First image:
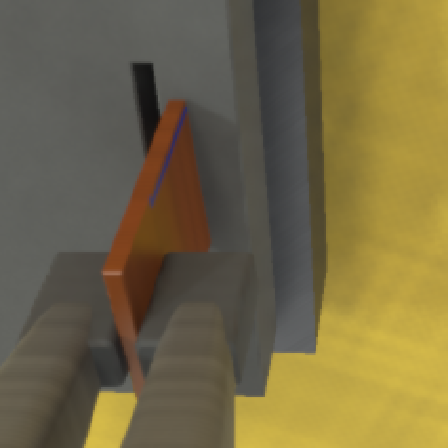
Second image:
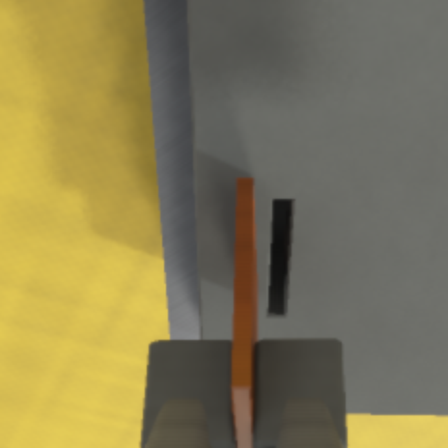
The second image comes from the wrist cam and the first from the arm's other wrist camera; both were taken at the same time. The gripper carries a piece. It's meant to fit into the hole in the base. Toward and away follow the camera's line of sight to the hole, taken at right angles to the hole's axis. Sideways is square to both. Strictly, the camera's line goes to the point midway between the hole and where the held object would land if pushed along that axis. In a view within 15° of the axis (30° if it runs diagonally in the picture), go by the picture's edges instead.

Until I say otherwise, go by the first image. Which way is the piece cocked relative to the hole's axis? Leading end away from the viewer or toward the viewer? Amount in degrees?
0 degrees

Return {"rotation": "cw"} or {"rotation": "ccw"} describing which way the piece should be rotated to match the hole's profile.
{"rotation": "cw"}

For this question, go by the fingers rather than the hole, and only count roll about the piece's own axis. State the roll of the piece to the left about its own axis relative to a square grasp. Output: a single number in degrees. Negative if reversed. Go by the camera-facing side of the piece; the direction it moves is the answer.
0

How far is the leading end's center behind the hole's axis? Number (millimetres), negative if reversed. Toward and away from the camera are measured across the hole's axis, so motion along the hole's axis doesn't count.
2.8

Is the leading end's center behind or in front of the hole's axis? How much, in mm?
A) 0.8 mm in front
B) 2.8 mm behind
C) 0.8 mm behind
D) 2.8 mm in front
B

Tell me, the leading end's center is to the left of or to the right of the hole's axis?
Right

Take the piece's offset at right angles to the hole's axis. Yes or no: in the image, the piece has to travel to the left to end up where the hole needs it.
Yes

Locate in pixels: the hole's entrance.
(154,143)

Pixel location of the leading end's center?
(191,173)

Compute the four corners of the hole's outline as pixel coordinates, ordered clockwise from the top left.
(131,64), (152,64), (174,215), (156,214)

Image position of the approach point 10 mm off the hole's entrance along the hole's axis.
(136,191)

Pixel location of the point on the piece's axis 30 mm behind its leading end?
(137,340)

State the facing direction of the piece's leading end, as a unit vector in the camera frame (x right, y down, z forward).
[0.00, -0.60, 0.80]

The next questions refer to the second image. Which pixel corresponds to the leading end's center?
(248,240)

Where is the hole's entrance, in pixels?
(279,262)

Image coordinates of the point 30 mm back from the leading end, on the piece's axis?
(245,431)

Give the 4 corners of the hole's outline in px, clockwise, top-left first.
(272,200), (292,200), (284,316), (267,316)

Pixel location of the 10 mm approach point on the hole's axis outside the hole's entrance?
(279,319)

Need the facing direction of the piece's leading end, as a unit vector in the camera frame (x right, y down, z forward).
[0.00, -0.78, 0.62]

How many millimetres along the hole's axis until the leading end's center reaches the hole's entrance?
0.1 mm

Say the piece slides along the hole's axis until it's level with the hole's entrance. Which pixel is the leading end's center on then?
(248,239)

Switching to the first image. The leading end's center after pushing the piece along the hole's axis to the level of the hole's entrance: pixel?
(191,172)
